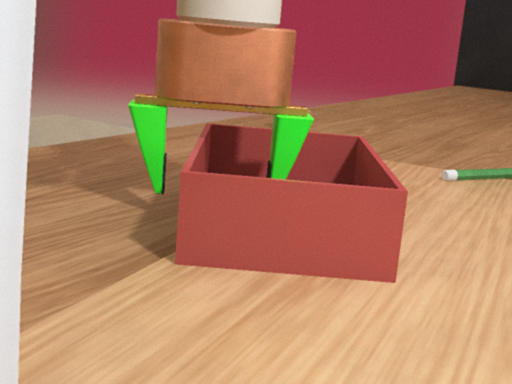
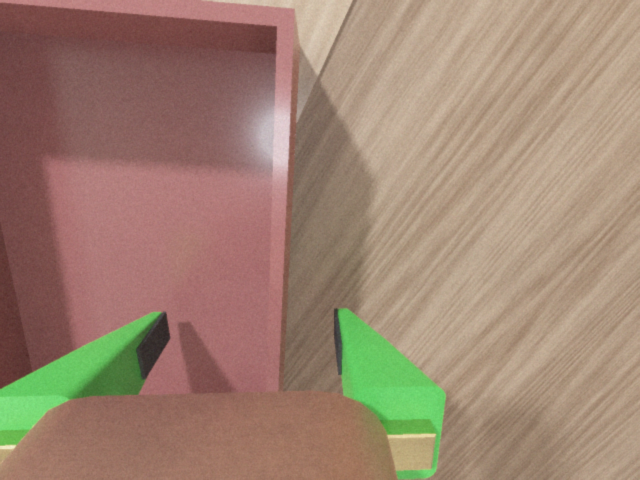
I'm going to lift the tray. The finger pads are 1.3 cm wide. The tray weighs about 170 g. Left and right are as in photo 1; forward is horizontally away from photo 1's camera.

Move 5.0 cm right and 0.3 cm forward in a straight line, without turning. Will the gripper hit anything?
Yes
